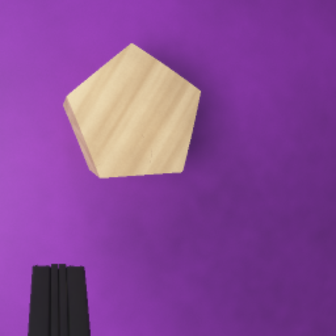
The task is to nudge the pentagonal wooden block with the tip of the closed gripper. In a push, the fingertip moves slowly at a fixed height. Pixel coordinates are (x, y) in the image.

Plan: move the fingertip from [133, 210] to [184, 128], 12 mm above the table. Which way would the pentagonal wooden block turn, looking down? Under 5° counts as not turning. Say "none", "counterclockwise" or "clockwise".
counterclockwise
